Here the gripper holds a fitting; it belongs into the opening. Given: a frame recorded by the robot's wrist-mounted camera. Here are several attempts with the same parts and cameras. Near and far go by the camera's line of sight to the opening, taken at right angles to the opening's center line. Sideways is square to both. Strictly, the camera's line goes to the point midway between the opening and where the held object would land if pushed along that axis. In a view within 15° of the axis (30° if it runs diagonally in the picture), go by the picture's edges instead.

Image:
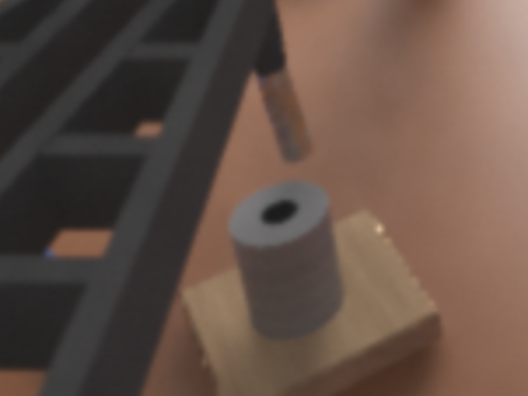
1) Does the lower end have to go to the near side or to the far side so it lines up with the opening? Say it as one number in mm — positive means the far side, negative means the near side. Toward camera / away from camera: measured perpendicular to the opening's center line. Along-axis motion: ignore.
-8.2
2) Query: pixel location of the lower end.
(297, 153)

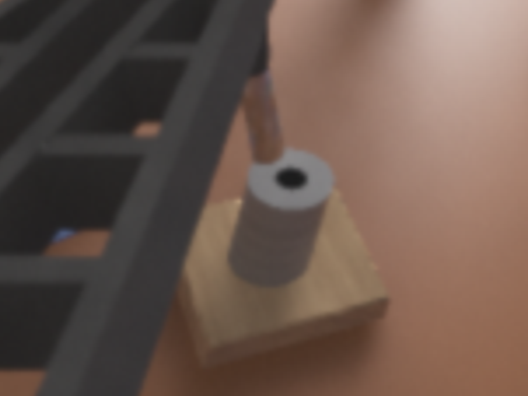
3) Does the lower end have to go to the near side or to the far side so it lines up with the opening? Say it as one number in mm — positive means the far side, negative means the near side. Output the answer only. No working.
8.6
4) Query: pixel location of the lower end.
(269, 156)

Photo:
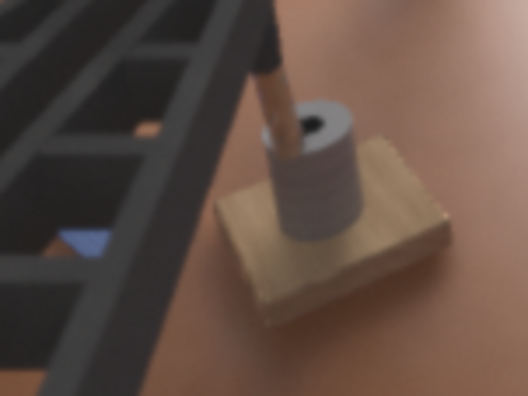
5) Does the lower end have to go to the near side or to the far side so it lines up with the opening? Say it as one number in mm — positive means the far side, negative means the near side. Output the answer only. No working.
5.4
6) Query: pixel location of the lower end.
(290, 149)

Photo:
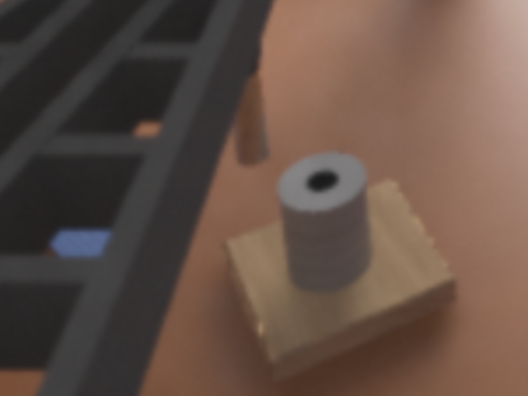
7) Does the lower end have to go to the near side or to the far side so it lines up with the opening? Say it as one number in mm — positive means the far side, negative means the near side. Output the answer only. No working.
3.9
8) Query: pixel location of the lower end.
(252, 157)

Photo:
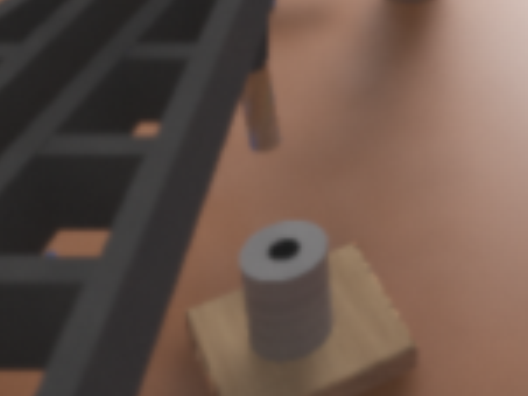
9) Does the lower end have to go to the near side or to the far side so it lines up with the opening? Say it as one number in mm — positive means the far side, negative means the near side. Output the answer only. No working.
0.9
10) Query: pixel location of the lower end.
(265, 143)
